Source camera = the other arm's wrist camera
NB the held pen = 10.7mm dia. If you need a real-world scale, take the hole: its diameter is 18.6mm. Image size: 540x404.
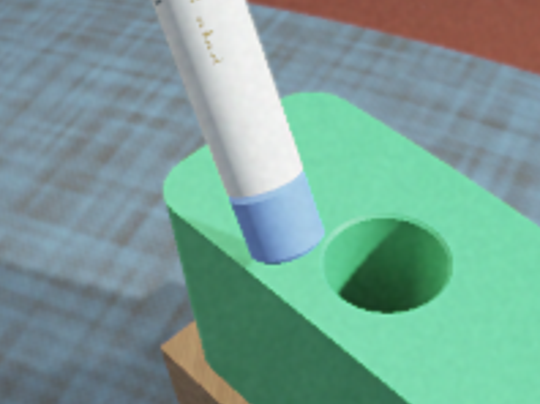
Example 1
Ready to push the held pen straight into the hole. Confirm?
No. Tilt the held pen's back end 16° to the right and 25° nearer to the camera, pivoting on its bottom. Shift the held pen 14 mm to the right and 4 mm further from the camera. Then push it straight in.
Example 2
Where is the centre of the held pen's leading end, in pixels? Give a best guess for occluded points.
(289, 249)
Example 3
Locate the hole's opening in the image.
(386, 260)
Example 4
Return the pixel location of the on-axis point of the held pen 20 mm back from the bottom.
(240, 116)
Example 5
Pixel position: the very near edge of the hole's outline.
(389, 310)
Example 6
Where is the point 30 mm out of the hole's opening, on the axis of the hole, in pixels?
(392, 101)
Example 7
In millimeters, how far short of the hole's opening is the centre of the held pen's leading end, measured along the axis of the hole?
7 mm
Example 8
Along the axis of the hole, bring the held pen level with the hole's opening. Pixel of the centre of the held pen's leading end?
(292, 282)
